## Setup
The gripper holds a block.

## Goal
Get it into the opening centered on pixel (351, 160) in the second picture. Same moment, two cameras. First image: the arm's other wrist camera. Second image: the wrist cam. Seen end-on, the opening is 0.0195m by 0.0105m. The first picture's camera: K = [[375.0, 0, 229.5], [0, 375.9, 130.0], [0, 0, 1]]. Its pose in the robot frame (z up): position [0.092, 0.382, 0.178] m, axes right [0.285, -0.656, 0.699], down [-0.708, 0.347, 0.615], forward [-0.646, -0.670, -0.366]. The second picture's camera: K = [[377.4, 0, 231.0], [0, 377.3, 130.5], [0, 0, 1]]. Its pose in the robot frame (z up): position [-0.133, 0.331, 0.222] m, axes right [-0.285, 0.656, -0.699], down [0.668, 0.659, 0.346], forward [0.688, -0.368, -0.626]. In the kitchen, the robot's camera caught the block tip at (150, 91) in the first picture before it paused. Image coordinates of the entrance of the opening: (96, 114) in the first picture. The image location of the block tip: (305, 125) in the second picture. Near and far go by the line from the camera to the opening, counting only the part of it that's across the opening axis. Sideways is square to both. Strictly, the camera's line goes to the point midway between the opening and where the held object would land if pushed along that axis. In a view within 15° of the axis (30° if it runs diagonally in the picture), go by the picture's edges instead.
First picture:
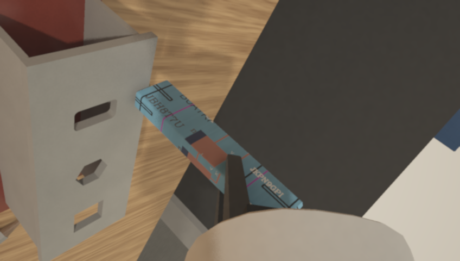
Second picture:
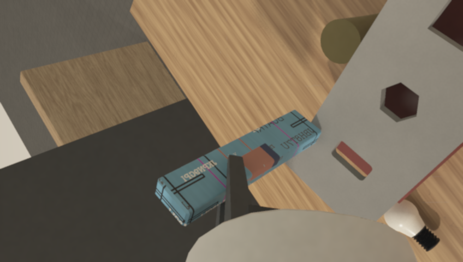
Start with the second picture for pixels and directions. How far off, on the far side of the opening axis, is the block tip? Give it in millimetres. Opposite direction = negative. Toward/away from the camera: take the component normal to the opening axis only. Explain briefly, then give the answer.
The second picture: tip at (305, 125), opening at (351, 160)
The first picture: tip at (150, 91), opening at (96, 114)
Let g be the gap along the axis, d the offset away from the second picture's camera, and s the offset downward in the second picture
s ≈ -25.7 mm
In the second picture it looks 5.6 mm out along the axis: 0.63 g + 0.77 d + 0.09 s = 5.6
In the first picture it looks 7.6 mm out along the axis: 0.8 g - 0.4 d - 0.45 s = 7.6
Solving: g = 0.1 mm, d = 10.2 mm
Final answer: 10.2
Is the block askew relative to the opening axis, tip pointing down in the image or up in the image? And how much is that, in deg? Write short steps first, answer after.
Tip at (305, 125)
50 mm back along its center line: (235, 165)
If it were straight, that would be at (235, 166)
The difference has a component of 0.7 px up in the image
At about 2.43 px/mm, that's 0.7 / 2.43 = 0.3 mm
Its rear end leans asin(0.3 / 50) = 0° that way
Final answer: 0°
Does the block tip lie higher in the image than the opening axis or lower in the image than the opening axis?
Higher
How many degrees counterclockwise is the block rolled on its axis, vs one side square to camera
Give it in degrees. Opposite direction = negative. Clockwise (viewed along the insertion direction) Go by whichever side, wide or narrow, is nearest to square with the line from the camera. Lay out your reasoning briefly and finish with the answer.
Across its tip, its midline runs from (293, 115) to (317, 136)
Square to the camera, that would run from (297, 111) to (313, 139)
So it's rolled about 25° counterclockwise
Final answer: 25
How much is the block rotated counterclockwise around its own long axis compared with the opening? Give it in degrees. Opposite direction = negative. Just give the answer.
3
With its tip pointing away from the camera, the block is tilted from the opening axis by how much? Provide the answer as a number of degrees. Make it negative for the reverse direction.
1
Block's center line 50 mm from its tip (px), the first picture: (225, 163)
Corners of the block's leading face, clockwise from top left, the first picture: (136, 91), (165, 80), (163, 92), (135, 103)
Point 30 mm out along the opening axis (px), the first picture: (140, 161)
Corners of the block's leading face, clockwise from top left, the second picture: (295, 110), (320, 130), (314, 141), (290, 121)
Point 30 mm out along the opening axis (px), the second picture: (314, 189)
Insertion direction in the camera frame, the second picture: [0.70, -0.35, 0.63]
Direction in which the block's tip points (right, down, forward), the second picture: [0.70, -0.34, 0.63]
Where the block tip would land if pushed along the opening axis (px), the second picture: (305, 125)
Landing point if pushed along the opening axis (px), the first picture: (150, 91)
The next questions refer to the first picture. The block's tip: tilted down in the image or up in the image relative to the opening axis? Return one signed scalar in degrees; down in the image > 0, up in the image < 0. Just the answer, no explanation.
0
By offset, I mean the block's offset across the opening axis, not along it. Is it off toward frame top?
Yes
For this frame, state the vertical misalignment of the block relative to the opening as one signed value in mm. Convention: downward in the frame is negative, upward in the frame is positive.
+23.5 mm
